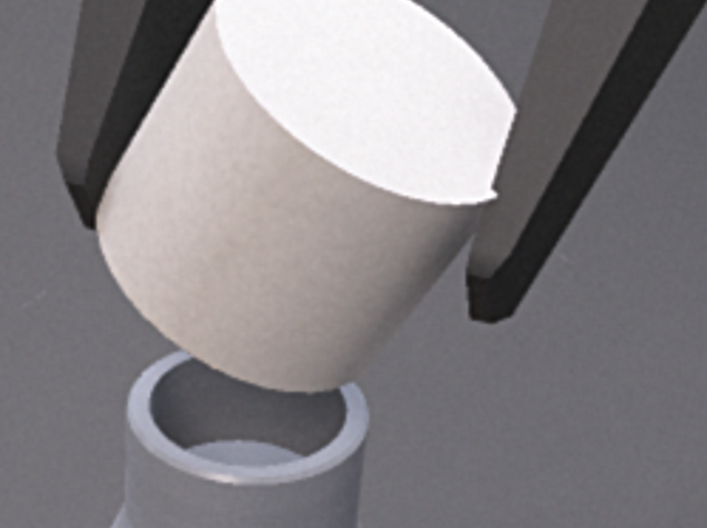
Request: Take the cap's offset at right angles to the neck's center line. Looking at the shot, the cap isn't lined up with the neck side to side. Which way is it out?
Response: Left

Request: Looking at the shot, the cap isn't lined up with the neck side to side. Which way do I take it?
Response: Right

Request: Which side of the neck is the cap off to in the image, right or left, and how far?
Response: Left, 1.3 mm

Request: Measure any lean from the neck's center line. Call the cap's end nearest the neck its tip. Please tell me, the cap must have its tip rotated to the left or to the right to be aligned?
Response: To the right.

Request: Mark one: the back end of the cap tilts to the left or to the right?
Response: right

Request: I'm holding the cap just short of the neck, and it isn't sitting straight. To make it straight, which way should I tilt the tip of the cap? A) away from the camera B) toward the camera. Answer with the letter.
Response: B

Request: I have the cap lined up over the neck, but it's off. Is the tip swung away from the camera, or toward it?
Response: Away from the camera.
